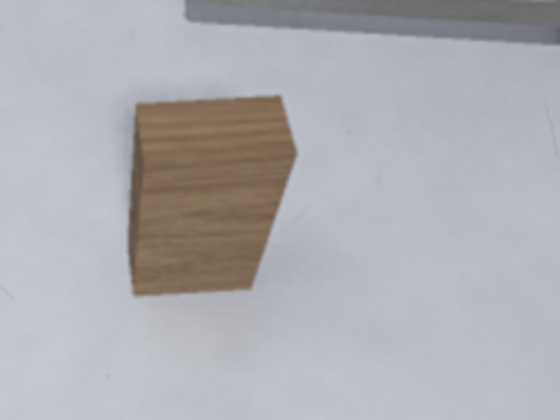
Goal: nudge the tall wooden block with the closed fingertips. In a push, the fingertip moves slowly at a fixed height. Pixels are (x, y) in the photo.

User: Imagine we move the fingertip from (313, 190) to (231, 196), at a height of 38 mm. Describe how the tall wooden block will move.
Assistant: It slides, and turns counterclockwise by about 20° (seen from above).

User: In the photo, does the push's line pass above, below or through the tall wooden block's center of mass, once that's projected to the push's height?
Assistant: Above it

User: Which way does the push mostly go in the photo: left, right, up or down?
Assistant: left
